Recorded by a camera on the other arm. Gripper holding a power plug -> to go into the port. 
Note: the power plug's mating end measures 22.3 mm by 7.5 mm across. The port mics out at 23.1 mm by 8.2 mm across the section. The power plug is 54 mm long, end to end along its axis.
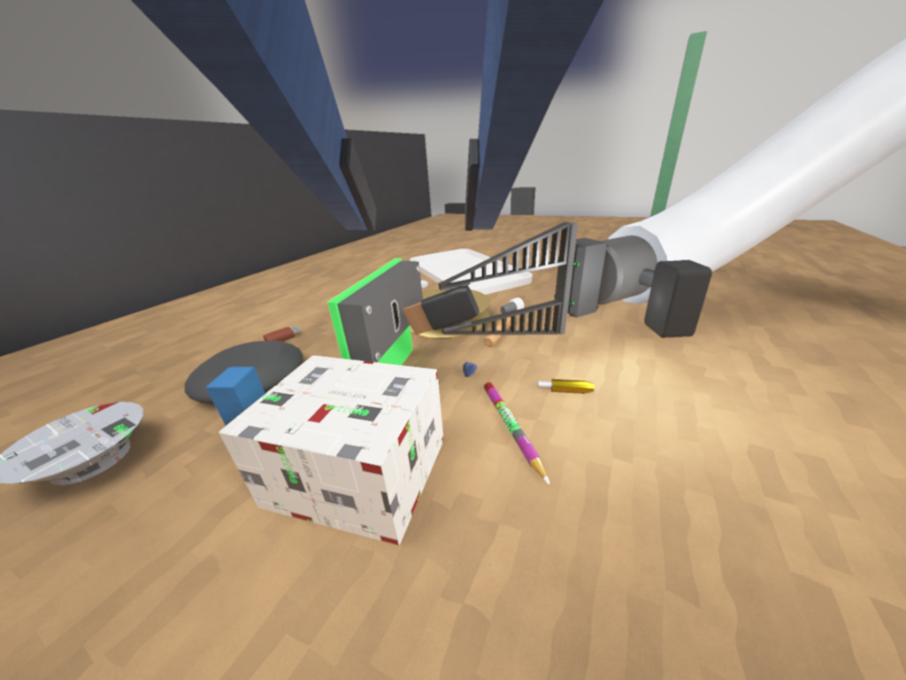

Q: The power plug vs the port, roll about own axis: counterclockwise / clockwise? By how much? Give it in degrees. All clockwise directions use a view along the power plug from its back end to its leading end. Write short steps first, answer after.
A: Across its leading end, its midline runs from [404, 308] to [417, 333]
Matched to the port, that would run from [404, 308] to [417, 333]
So it's rolled about 0°
Answer: 0°
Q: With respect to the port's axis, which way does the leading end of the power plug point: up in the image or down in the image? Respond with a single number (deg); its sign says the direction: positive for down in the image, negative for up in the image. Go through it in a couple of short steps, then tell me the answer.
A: Leading end at [410, 321]
50 mm back along its center line: [468, 301]
If it were straight, that would be at [473, 325]
The difference has a component of 23.0 px up in the image
At about 1.38 px/mm, that's 23.0 / 1.38 = 16.7 mm
Its back end leans asin(16.7 / 50) = 20° that way, so its leading end points down in the image
Answer: 20
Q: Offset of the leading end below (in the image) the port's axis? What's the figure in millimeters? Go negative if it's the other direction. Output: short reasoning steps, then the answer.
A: Leading end at [410, 321], port at [396, 315]
Gap along the axis ≈ 11.6 mm
Pushed straight in, it lands at [397, 320]
Its miss has a component of 4.6 px down in the image
Scale that way ≈ 1.28 px/mm
Offset = 4.6 / 1.28 = 3.6 mm
Answer: 3.6
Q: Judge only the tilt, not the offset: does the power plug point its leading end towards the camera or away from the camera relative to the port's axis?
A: Away
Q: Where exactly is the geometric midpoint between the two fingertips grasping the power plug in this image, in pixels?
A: [441, 309]
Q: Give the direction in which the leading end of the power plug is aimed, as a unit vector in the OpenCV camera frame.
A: [-0.88, 0.25, 0.40]
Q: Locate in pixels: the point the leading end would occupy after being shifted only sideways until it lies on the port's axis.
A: [409, 316]
